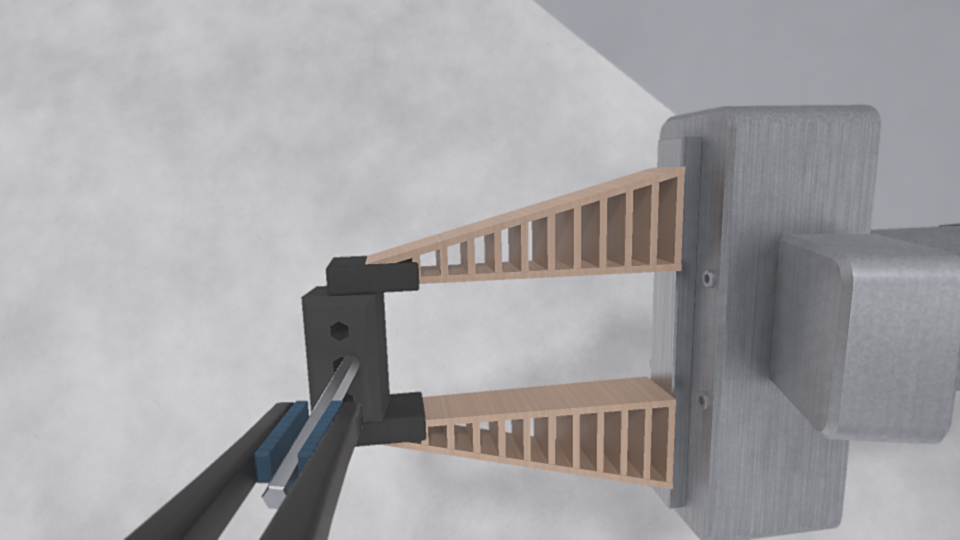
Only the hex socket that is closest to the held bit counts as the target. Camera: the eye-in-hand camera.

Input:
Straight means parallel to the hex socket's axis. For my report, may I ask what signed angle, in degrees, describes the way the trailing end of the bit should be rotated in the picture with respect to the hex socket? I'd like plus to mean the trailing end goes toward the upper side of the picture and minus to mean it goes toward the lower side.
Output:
+3°
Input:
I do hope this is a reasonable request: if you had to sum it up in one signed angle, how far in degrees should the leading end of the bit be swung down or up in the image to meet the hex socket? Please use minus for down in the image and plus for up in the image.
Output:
-3°
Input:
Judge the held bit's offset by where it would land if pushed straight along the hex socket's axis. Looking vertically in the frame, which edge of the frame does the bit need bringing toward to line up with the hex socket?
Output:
The bottom edge
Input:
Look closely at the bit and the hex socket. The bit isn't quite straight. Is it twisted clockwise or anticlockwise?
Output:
anticlockwise
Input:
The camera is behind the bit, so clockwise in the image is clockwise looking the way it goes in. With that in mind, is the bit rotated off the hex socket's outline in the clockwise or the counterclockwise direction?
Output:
It's rotated off in the counterclockwise direction.
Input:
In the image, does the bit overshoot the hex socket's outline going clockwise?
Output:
No.
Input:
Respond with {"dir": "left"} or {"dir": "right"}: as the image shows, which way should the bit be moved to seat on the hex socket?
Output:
{"dir": "left"}
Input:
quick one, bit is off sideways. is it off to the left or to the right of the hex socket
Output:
to the right
